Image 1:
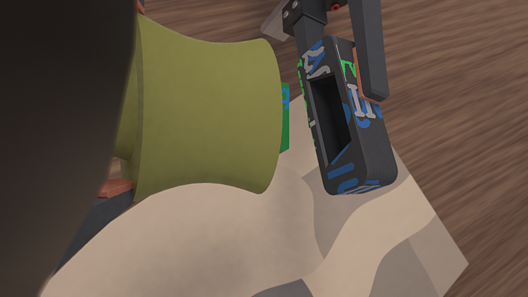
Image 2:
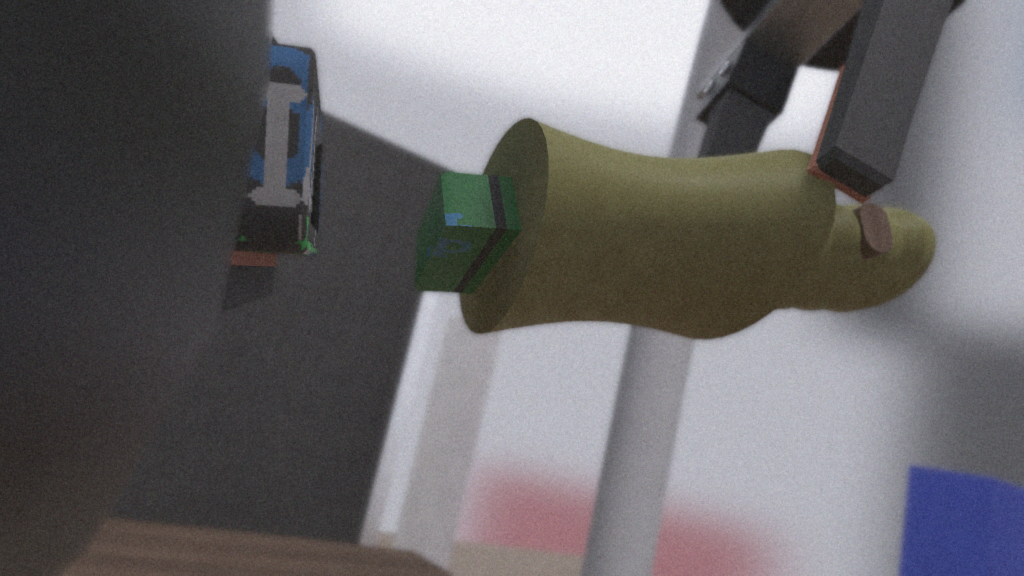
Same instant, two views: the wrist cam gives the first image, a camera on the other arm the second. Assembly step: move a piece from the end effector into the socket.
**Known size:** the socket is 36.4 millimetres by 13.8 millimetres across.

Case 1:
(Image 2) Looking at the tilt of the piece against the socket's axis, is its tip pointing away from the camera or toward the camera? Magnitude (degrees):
Toward, 1°
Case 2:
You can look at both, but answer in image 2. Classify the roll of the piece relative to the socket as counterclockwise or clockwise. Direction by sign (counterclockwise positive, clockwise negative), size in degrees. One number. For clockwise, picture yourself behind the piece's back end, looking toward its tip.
-20
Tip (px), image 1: [281, 118]
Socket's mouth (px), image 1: [328, 113]
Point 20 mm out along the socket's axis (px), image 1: [286, 108]
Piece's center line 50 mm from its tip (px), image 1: [146, 108]
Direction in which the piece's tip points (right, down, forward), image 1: [0.83, 0.01, 0.56]
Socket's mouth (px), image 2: [317, 178]
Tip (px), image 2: [428, 233]
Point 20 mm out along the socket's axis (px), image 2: [446, 189]
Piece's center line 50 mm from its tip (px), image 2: [703, 251]
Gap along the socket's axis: 17.3 mm
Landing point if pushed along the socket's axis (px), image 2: [315, 225]
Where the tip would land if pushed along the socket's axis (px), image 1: [316, 121]
